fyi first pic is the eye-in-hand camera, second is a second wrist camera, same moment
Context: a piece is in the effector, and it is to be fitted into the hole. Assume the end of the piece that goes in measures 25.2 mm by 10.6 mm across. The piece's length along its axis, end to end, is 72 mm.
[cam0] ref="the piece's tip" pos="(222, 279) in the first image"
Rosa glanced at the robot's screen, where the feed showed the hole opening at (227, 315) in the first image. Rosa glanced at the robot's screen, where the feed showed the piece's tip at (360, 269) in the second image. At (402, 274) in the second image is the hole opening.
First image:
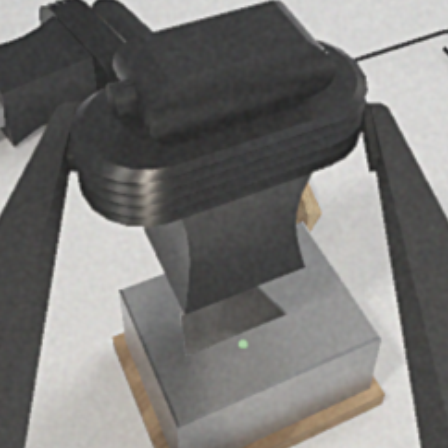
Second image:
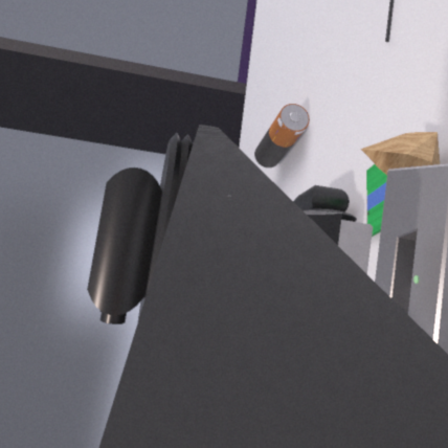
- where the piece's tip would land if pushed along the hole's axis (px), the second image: (398, 274)
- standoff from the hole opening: 11.4 mm
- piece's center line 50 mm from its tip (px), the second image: (182, 244)
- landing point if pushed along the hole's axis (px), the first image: (222, 307)
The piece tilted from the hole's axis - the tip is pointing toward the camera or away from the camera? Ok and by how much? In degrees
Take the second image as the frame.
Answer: 0 deg
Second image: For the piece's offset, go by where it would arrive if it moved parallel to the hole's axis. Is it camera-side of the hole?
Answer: No.
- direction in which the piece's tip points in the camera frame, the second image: [0.97, 0.17, 0.17]
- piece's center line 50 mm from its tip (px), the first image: (223, 126)
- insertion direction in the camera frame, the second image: [0.97, 0.17, 0.17]
